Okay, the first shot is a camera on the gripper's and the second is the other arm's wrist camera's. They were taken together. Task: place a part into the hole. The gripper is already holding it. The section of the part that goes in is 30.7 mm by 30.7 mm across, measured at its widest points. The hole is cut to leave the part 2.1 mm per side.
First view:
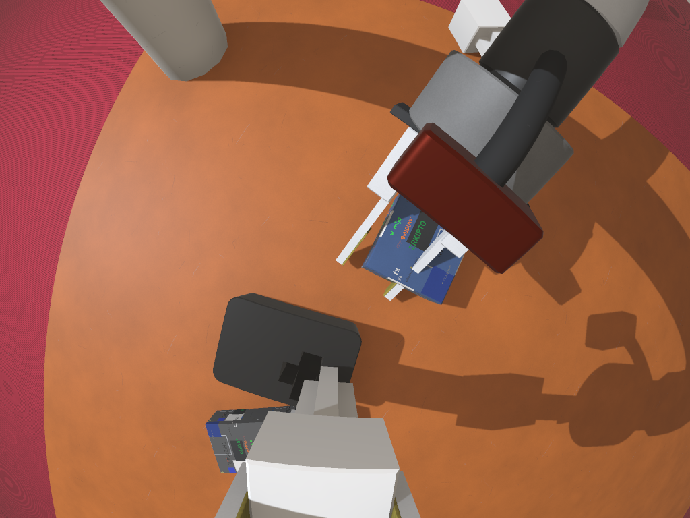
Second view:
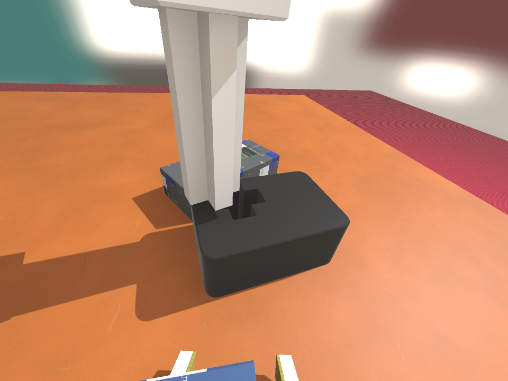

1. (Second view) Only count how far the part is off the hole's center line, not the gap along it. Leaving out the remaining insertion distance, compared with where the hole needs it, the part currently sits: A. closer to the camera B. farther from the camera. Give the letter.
A

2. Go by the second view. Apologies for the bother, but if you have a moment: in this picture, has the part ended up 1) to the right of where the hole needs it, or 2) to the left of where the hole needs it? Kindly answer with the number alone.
2

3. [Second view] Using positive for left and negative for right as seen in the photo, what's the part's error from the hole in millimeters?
+14.9 mm

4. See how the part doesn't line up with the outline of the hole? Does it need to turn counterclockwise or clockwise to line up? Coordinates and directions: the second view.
clockwise

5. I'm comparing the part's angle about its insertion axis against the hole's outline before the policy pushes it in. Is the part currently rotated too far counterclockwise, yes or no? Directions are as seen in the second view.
Yes.

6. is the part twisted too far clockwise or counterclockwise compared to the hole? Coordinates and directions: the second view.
counterclockwise
